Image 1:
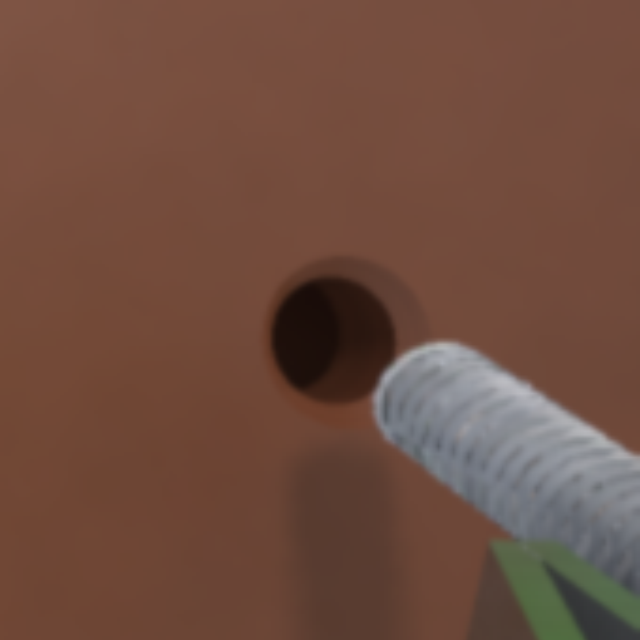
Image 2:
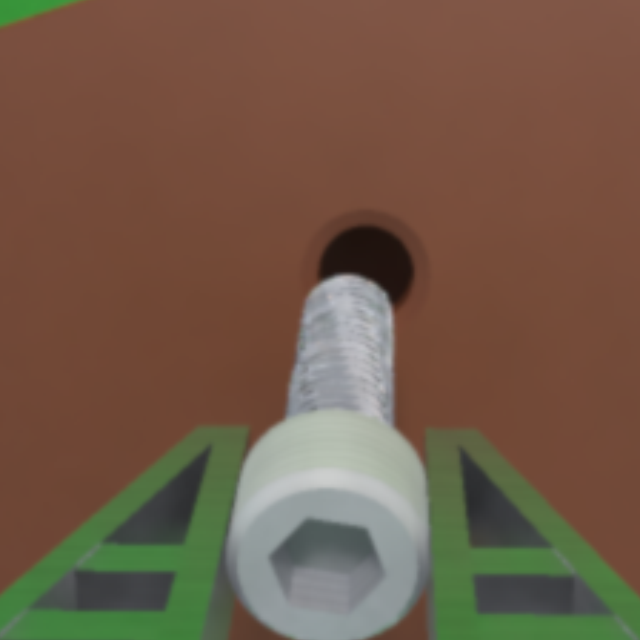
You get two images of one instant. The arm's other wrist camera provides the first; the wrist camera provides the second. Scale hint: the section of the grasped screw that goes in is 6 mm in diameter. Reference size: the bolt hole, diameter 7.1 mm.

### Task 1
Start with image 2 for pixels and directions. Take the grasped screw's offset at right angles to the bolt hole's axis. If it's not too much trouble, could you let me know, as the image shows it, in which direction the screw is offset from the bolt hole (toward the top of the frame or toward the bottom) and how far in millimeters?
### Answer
Toward the bottom of the frame, 1.8 mm

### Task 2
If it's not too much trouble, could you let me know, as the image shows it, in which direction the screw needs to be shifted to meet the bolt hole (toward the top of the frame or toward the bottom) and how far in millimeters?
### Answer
Toward the top of the frame, 1.8 mm

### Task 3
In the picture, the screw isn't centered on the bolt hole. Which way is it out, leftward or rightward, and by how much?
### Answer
Leftward, 1.1 mm

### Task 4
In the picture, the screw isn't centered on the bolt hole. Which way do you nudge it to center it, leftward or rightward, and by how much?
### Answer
Rightward, 1.1 mm

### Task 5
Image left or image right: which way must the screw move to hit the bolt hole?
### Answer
Image right

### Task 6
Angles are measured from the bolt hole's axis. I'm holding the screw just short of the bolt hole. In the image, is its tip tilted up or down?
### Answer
Up

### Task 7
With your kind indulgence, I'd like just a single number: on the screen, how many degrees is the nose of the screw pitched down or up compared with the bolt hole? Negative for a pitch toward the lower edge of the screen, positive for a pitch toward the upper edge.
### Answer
+19.8°

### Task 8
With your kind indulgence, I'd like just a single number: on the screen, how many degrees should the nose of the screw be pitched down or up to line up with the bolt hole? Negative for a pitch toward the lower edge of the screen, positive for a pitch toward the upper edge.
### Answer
-19.8°
